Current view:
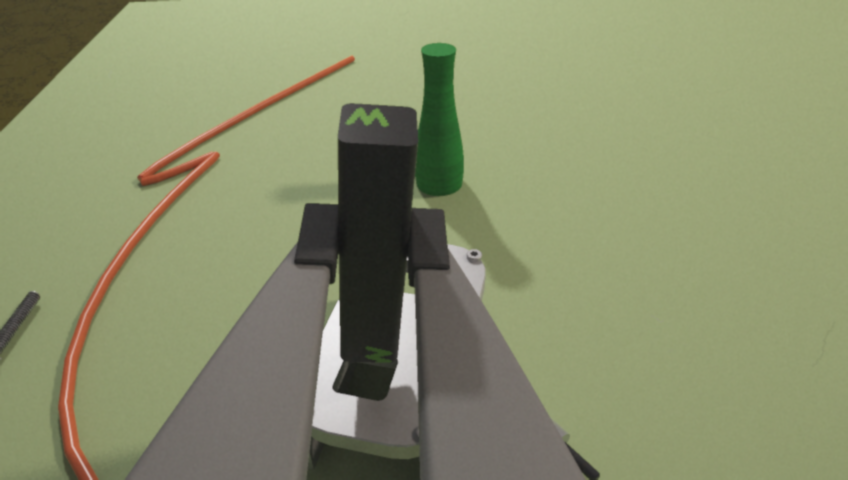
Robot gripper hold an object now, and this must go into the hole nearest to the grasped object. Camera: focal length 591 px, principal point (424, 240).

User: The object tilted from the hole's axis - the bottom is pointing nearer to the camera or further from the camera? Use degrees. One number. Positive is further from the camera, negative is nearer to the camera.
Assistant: 2.6
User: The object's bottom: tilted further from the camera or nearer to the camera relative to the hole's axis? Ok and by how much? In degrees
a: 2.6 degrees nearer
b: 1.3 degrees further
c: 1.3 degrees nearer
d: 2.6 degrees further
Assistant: d
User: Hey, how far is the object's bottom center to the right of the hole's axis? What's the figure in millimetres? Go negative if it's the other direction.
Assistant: 2.3
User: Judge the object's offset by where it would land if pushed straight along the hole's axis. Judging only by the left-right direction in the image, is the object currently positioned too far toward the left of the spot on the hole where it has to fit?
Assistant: No
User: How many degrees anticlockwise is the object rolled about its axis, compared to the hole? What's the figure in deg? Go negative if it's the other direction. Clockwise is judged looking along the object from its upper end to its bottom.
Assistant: 15.7
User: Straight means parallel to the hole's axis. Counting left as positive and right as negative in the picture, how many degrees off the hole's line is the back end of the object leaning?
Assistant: -5.8°
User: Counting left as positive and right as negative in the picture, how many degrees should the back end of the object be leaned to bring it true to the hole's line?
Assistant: 5.8°
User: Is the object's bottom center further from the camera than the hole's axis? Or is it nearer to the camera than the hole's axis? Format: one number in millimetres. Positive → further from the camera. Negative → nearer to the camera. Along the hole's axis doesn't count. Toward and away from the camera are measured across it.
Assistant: 1.9
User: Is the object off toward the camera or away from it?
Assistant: away
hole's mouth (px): (365, 373)
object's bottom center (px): (369, 339)
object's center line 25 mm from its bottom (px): (372, 275)
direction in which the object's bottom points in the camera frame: [-0.09, 0.75, 0.65]
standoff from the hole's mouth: 12.5 mm
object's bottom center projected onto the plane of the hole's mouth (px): (373, 367)
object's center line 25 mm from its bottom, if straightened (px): (361, 273)
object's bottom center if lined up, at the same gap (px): (362, 345)
